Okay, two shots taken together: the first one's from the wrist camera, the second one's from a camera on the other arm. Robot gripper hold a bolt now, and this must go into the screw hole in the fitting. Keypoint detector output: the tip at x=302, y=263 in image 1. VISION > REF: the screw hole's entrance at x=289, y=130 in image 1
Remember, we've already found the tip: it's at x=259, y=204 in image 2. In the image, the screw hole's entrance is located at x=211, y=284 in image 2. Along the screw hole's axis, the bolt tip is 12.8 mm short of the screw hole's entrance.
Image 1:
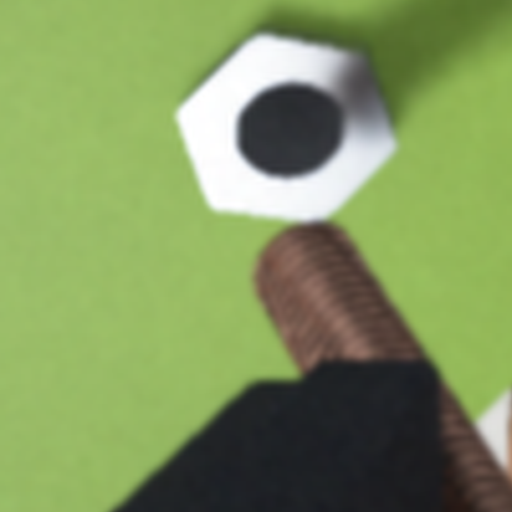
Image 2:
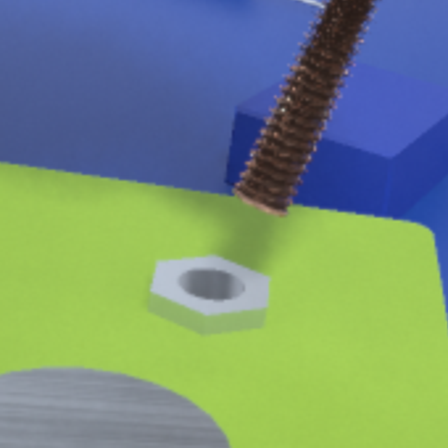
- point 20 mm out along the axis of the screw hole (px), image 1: x=271, y=259
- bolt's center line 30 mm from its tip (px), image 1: x=445, y=499
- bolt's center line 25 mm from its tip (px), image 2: x=340, y=25
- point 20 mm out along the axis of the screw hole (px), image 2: x=234, y=140
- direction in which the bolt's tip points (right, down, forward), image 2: [-0.41, 0.91, -0.04]
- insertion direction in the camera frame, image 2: [-0.17, 0.97, 0.20]
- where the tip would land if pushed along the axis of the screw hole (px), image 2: x=244, y=296
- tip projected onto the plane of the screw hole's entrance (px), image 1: x=311, y=181
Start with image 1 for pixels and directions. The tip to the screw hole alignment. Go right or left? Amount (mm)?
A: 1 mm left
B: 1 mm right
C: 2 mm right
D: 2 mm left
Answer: D
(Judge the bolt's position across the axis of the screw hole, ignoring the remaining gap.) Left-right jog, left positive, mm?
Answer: 2 mm
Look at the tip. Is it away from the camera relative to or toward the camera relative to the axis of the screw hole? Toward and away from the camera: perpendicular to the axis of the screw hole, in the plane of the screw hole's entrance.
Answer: away
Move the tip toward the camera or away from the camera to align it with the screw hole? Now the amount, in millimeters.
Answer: toward, 4 mm
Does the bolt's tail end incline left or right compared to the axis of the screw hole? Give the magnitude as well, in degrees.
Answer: right, 20°
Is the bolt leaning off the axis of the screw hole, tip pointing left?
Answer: yes
